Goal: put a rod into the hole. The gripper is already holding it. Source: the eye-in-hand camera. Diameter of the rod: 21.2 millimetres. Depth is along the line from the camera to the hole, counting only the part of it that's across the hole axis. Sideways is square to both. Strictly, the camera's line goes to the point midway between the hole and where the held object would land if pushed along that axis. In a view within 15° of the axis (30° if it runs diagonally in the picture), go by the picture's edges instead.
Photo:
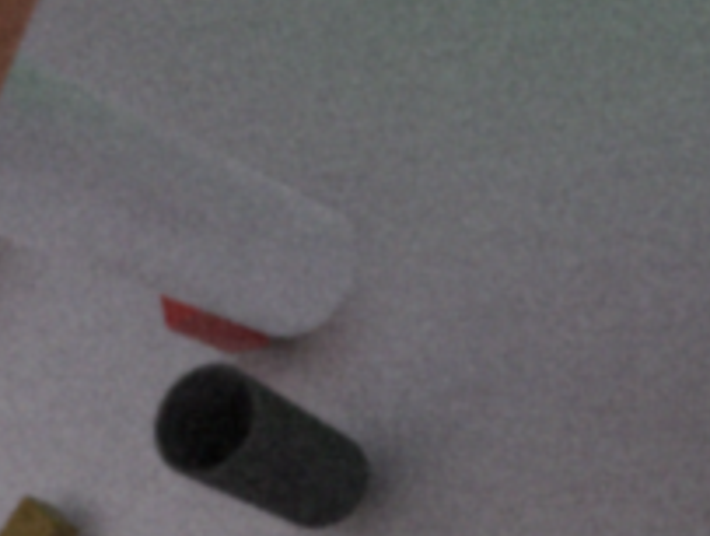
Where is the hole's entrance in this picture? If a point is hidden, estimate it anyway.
(205,420)
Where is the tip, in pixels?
(297,272)
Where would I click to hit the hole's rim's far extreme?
(170,395)
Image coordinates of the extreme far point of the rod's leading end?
(255,248)
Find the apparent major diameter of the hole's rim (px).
107 px
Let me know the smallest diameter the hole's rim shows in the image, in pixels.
87 px
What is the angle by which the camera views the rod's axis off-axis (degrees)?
38°
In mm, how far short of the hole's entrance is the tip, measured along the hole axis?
32.5 mm
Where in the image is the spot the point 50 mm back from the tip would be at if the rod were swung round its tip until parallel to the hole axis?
(140,142)
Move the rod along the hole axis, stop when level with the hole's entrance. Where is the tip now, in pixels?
(371,333)
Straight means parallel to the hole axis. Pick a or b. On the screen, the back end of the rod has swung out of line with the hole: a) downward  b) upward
a
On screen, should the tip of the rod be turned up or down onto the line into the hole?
down
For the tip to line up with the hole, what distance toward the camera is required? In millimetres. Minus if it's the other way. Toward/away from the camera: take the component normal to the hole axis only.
-19.0
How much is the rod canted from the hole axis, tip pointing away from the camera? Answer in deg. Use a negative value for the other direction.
-4
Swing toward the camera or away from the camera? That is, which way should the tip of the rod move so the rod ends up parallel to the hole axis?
away
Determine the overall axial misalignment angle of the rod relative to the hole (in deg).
9°
